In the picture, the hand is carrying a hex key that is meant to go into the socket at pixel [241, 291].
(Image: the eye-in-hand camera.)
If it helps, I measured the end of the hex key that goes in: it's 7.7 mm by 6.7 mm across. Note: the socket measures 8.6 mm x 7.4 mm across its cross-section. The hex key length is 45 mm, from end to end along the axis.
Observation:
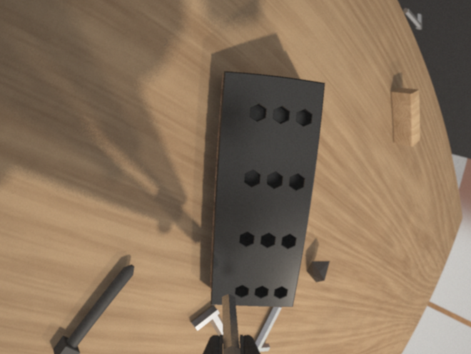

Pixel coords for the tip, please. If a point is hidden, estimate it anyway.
x=228, y=299

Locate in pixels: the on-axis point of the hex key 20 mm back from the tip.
x=230, y=325

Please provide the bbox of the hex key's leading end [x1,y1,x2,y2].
[222, 294, 234, 304]

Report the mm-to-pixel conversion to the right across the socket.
1.8

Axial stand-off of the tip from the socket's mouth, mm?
15.3 mm

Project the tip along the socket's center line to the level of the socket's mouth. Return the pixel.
x=228, y=283

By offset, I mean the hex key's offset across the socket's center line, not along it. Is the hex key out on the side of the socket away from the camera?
No

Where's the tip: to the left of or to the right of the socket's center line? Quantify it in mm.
7.3 mm left

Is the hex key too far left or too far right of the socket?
left

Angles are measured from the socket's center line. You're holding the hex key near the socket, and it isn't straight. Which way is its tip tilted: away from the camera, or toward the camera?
toward

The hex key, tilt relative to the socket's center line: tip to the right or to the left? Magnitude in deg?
1.0° left
